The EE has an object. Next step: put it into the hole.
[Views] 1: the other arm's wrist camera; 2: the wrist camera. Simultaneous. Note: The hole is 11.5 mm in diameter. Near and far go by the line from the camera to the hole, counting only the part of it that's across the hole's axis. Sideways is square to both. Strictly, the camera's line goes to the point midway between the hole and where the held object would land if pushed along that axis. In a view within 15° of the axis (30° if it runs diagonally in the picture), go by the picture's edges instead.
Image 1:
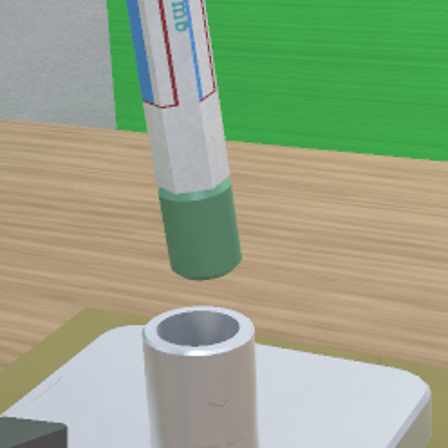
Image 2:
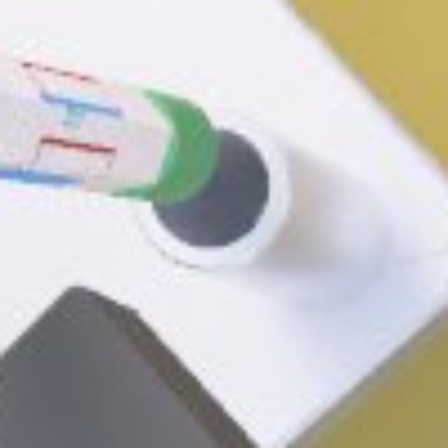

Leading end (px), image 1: (207, 267)
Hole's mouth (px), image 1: (197, 328)
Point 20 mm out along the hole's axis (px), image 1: (189, 191)
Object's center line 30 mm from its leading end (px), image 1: (174, 59)
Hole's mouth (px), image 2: (209, 187)
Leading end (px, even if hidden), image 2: (169, 149)
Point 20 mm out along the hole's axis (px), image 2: (136, 154)
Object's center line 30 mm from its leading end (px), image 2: (49, 126)
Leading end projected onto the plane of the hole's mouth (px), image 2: (197, 163)
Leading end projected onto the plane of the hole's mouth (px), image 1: (210, 321)
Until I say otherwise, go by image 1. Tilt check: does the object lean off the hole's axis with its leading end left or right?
Right
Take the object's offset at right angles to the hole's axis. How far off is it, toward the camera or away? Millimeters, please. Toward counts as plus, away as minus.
-2 mm
